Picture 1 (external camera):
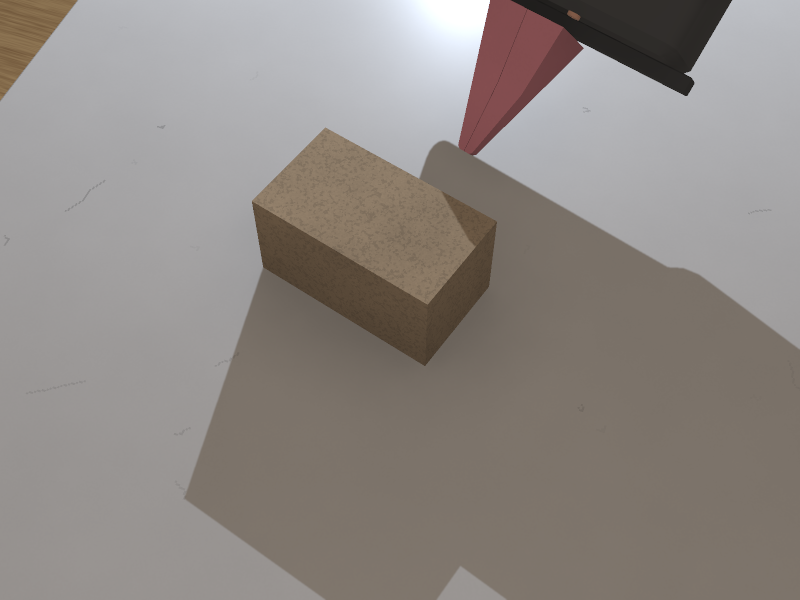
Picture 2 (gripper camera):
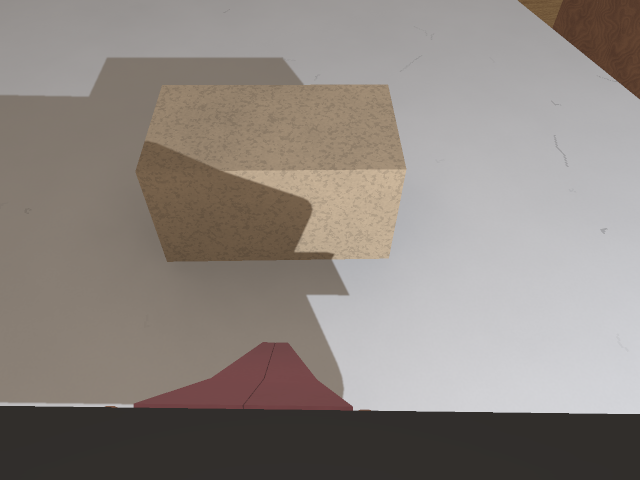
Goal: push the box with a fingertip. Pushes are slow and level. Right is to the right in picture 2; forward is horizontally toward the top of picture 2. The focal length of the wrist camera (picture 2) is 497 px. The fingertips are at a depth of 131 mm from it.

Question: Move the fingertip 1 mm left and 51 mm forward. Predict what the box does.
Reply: It slides along with almost no turn.
